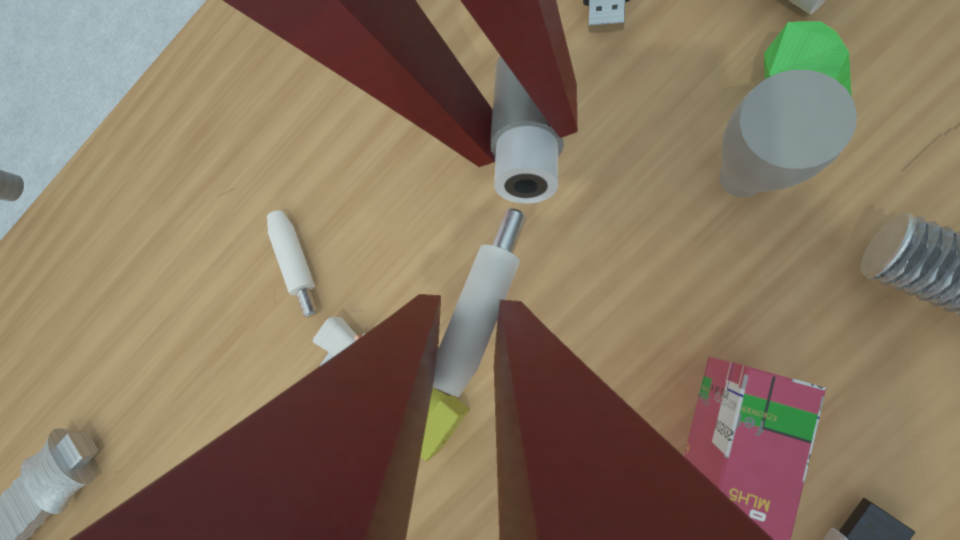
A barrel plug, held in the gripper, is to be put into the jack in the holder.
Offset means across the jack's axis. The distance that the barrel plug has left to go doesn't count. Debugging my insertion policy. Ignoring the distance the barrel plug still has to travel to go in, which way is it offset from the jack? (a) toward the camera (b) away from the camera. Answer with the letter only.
a
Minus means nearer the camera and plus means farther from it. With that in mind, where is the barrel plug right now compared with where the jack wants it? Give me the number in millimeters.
-1.8 mm
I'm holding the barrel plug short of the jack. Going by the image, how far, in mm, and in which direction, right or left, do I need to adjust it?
2.0 mm, right
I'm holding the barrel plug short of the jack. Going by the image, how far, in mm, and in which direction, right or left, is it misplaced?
2.0 mm, left
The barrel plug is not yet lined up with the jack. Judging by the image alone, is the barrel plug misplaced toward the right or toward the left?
Toward the left
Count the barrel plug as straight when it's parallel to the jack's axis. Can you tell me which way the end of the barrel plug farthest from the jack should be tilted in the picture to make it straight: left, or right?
Right
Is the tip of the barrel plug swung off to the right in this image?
Yes.
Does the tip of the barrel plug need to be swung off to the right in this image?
No.
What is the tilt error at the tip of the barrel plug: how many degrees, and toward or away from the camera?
8° toward the camera
